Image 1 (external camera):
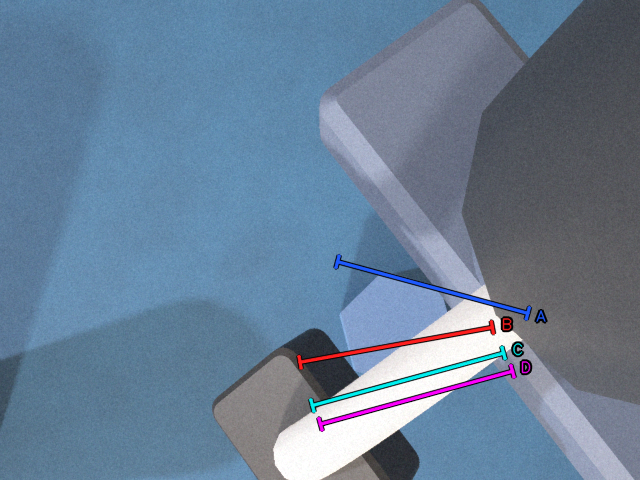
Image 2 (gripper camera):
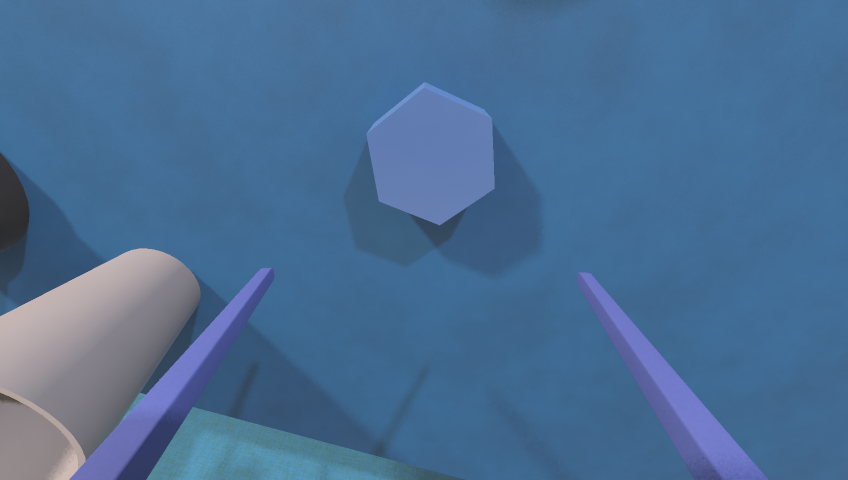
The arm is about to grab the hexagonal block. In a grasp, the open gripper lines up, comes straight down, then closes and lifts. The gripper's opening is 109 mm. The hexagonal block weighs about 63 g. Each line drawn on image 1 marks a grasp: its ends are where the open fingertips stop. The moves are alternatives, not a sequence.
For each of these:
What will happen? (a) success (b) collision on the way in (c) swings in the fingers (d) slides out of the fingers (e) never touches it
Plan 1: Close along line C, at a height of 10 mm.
d
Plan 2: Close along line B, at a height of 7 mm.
a
